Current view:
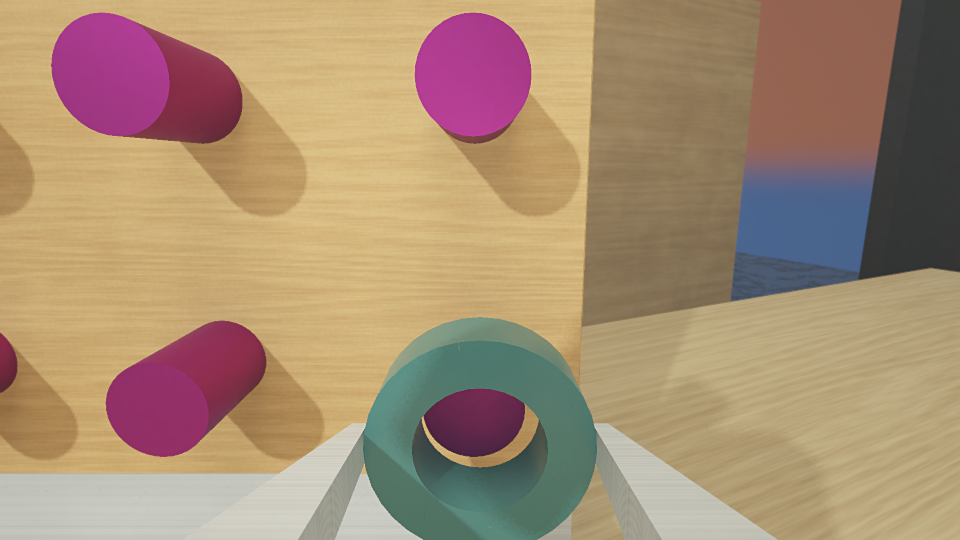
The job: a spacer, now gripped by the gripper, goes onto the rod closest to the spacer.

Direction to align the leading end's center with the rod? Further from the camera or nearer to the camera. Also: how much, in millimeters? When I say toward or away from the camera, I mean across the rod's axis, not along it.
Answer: Nearer, 0.1 mm
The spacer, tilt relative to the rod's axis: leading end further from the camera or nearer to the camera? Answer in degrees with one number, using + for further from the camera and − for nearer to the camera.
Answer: 0
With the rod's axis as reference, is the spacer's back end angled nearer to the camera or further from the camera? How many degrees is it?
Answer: 0°
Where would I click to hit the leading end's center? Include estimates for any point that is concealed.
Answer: (480, 414)
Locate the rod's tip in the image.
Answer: (474, 410)
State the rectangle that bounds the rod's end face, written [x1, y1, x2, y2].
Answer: [423, 363, 524, 456]
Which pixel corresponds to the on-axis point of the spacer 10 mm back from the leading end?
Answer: (479, 441)
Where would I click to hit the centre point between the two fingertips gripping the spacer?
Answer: (479, 435)
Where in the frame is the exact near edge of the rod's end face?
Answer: (474, 362)
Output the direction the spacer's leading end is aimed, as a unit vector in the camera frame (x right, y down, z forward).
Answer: [0.00, -0.20, 0.98]
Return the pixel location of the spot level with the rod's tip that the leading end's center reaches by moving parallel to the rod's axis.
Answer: (480, 411)
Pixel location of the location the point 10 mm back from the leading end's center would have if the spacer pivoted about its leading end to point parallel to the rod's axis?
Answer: (480, 441)
